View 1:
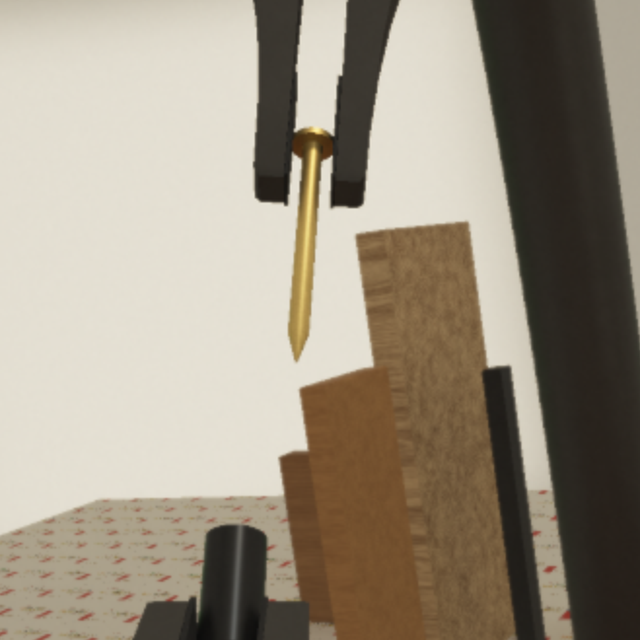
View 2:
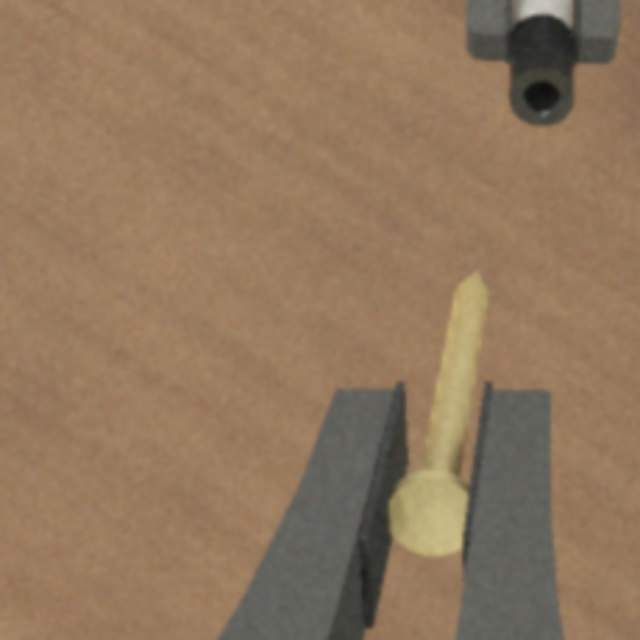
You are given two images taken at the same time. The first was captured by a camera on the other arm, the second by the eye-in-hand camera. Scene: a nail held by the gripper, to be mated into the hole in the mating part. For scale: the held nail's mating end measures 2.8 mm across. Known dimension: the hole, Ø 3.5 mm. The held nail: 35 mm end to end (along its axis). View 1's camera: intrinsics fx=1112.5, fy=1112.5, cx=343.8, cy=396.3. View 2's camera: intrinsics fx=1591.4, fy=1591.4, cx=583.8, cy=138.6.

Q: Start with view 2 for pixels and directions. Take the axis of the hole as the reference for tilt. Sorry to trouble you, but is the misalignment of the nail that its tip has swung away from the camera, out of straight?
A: Yes
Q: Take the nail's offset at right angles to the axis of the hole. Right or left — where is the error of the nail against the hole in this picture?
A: Left
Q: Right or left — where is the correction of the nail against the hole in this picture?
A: Right
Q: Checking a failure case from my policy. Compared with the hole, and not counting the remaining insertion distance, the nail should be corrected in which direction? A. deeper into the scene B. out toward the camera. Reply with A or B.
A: B
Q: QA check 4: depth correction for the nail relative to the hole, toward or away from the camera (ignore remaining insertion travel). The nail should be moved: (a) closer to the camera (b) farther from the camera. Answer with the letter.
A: a
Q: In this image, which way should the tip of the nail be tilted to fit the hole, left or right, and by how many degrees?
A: Left, 2.7 degrees
